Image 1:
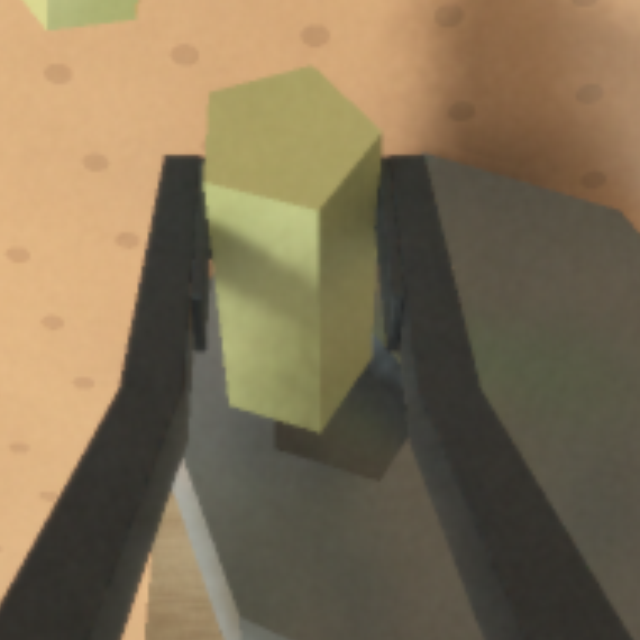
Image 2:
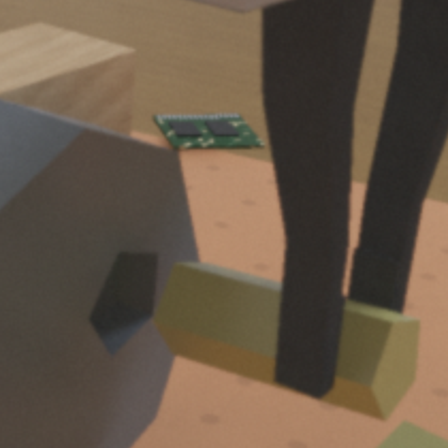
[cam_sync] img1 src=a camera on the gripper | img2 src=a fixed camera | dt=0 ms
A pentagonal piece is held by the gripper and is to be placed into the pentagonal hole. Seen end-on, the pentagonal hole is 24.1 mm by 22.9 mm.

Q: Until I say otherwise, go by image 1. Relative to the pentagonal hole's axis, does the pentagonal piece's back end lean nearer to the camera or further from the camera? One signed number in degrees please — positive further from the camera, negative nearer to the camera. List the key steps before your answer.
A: Tip at (293, 359)
30 mm back along its center line: (288, 233)
If it were straight, that would be at (296, 218)
The difference has a component of 15.0 px nearer to the camera
At about 6.45 px/mm, that's 15.0 / 6.45 = 2.3 mm
Its back end leans asin(2.3 / 30) = 4° that way, so its tip points further from the camera
So: -4
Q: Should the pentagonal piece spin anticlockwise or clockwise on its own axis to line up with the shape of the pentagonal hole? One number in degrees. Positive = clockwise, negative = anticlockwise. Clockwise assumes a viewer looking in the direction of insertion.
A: 0
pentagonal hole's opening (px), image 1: (345, 399)
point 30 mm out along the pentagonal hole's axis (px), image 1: (354, 267)
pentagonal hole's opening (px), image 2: (126, 299)
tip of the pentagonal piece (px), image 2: (182, 303)
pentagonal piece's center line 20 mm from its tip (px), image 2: (265, 327)
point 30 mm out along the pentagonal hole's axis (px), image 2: (247, 348)
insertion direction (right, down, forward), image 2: [-0.78, -0.29, 0.56]
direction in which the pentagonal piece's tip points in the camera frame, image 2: [-0.80, -0.21, 0.56]
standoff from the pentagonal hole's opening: 8.9 mm
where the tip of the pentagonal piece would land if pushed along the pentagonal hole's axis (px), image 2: (148, 290)
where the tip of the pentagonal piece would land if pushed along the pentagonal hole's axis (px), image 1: (292, 395)
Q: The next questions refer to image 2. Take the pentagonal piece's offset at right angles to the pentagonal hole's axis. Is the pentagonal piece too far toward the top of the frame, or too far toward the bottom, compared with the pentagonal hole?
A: Too far toward the top
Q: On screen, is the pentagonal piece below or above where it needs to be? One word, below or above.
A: above
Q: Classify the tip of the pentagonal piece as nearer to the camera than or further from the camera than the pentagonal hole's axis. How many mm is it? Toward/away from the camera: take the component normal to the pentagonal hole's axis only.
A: 6.9 mm further
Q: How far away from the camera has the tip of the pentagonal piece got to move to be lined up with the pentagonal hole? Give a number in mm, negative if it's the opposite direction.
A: -6.9
